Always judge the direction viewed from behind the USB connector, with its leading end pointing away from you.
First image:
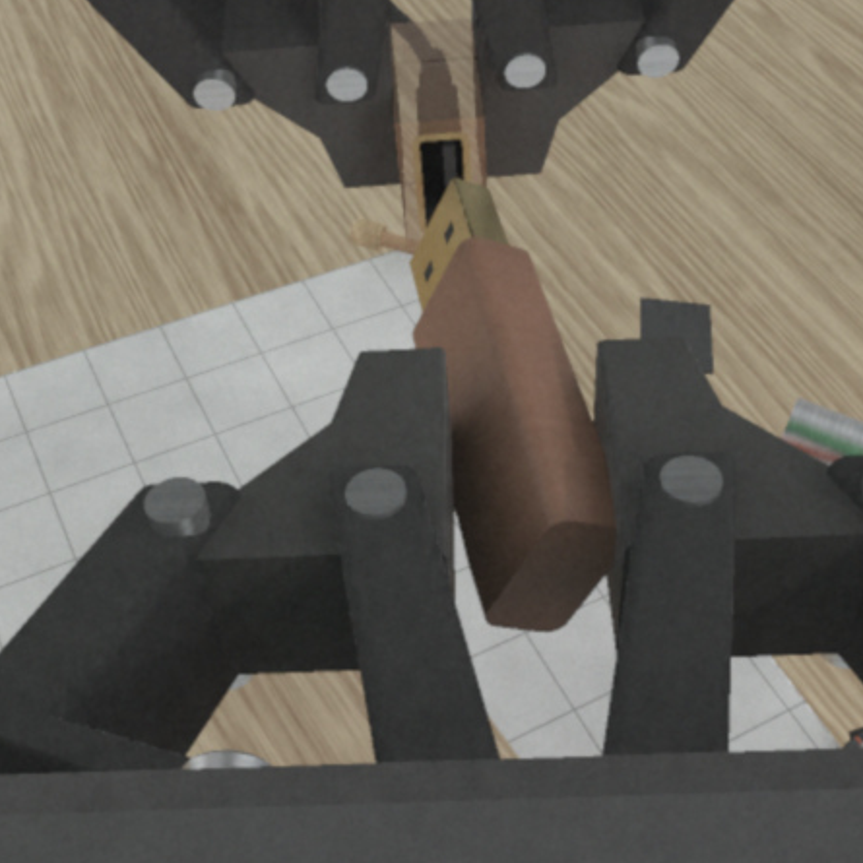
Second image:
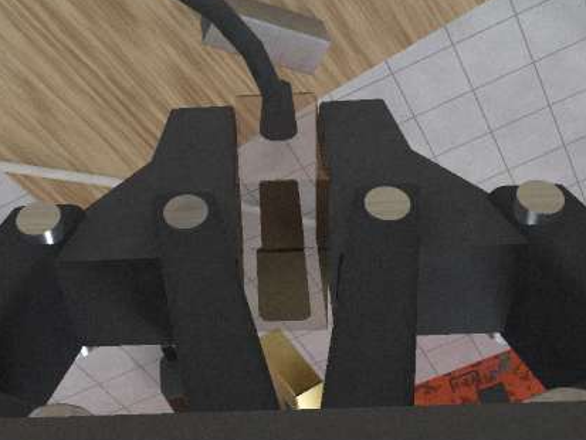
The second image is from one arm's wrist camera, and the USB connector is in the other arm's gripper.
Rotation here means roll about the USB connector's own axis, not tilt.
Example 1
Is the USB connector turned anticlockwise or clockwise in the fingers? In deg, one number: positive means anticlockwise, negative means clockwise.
-28
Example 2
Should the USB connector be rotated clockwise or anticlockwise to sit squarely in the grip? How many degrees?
Anticlockwise, 28°
